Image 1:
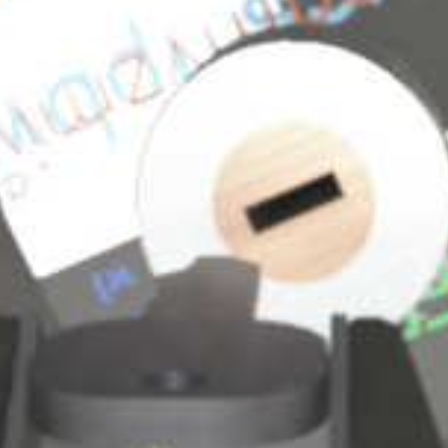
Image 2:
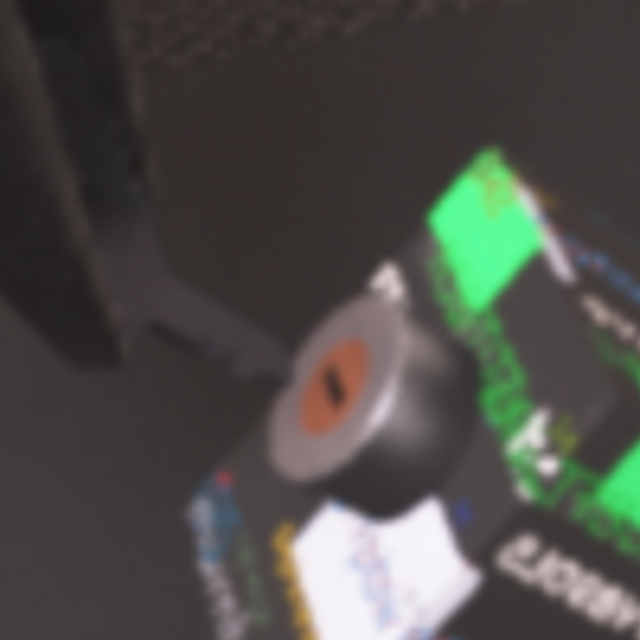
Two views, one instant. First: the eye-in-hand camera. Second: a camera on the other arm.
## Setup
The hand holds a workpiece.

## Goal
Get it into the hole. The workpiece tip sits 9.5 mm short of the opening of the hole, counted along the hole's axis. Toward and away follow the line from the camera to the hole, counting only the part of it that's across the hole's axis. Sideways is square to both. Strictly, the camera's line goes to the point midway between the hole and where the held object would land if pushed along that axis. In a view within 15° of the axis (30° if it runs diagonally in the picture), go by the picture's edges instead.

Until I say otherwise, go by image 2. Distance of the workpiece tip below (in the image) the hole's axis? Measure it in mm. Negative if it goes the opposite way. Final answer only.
2.0
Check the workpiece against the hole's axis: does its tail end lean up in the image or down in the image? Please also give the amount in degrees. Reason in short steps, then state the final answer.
Tip at x=289, y=380
20 mm back along its center line: x=160, y=303
If it were straight, that would be at x=158, y=309
The difference has a component of 6.3 px up in the image
At about 8.27 px/mm, that's 6.3 / 8.27 = 0.8 mm
Its tail end leans asin(0.8 / 20) = 2° that way, so its tip points down in the image
Answer: 2 degrees up
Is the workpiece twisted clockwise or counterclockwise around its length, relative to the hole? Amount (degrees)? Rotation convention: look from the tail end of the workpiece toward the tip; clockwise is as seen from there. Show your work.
Across its tip, its midline runs from x=288, y=387 to x=290, y=372
Matched to the hole, that would run from x=290, y=385 to x=287, y=375
So it's rolled about 24° clockwise
Answer: 24 degrees clockwise
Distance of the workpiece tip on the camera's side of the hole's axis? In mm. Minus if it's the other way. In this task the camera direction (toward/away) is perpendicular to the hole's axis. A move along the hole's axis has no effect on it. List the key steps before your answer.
Tip at x=289, y=380, hole at x=334, y=387
Gap along the axis ≈ 9.5 mm
Pushed straight in, it lands at x=348, y=412
Its miss has a component of 24.7 px closer to the camera
Scale that way ≈ 3.76 px/mm
Offset = 24.7 / 3.76 = 6.6 mm
Answer: 6.6
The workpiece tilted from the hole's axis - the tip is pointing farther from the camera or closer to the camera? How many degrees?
1 degree closer
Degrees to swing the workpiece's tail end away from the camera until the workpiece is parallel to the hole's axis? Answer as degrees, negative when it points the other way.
-1
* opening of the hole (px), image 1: x=294, y=202
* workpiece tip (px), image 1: x=211, y=267
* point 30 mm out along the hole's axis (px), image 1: x=266, y=285
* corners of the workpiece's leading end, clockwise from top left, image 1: x=196, y=254, x=226, y=254, x=227, y=280, x=197, y=280
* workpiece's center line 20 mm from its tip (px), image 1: x=193, y=334
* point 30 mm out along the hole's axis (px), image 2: x=143, y=283
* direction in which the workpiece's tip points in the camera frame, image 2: [0.80, 0.36, 0.48]
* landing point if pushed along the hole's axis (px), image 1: x=223, y=242
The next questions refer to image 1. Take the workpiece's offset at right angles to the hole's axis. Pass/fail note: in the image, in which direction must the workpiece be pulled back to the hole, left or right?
Right
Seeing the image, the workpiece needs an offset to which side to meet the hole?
The right
